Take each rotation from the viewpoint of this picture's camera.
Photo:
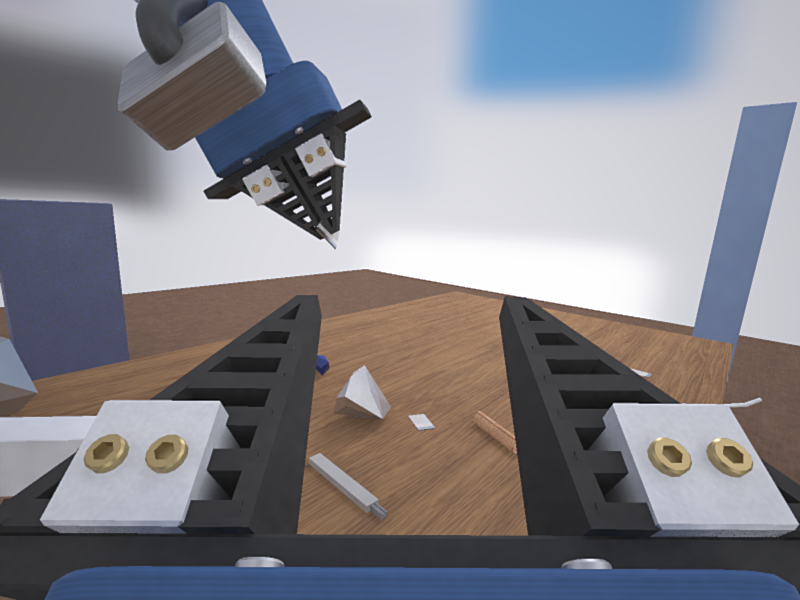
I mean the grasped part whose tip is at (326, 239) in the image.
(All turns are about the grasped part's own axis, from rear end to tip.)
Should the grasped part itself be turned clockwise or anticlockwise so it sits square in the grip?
clockwise
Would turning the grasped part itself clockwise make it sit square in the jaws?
yes
